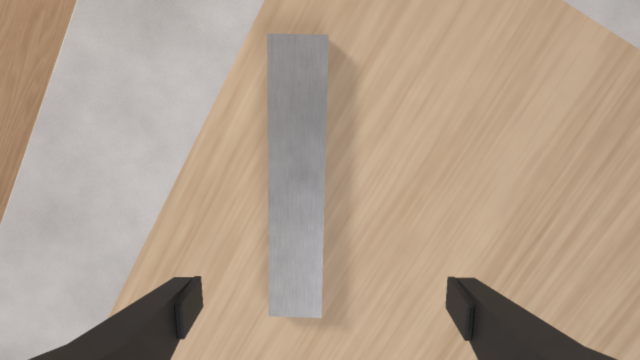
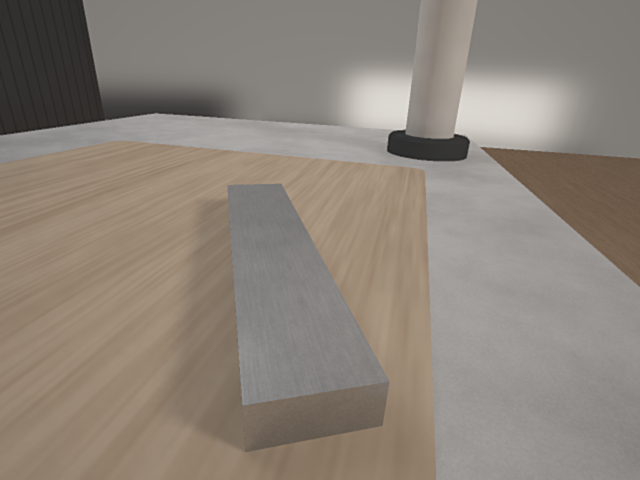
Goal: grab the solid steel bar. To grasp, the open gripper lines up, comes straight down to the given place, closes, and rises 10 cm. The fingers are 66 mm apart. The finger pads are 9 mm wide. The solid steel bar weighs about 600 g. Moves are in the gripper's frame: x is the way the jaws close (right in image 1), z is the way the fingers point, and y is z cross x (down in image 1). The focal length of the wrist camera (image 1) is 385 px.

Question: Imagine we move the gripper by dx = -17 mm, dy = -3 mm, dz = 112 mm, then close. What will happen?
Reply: The fingers miss it, and close on air.

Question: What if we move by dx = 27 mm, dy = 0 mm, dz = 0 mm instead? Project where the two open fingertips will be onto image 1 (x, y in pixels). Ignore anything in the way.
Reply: [300, 291] and [545, 292]

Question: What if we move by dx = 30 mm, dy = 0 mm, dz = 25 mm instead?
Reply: [314, 255] and [512, 255]

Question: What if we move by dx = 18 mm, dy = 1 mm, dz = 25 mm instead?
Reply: [280, 258] and [477, 258]

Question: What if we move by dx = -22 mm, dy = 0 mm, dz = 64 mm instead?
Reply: [197, 220] and [348, 220]
